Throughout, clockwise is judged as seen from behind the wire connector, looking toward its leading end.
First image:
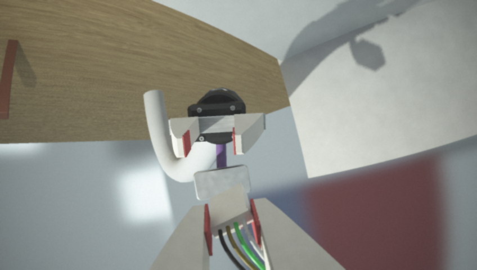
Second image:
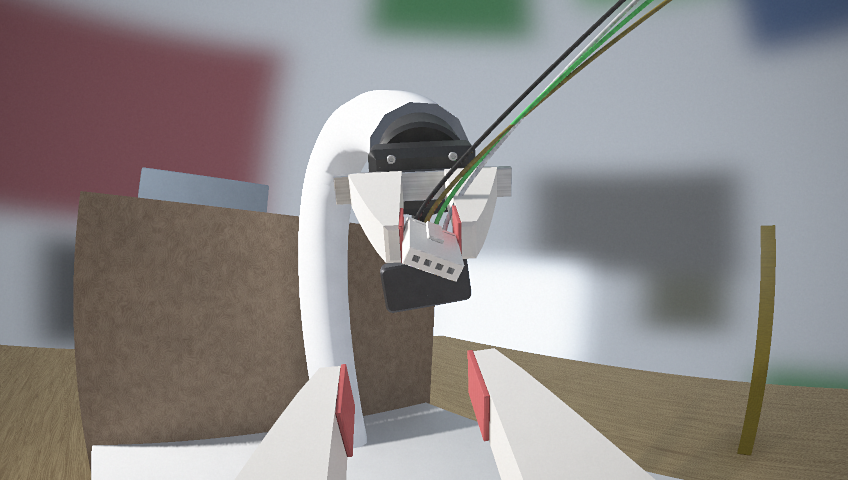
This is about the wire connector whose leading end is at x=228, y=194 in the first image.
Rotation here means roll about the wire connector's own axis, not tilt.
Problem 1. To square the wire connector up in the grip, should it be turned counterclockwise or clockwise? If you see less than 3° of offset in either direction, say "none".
Clockwise
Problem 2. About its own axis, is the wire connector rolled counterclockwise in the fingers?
Yes
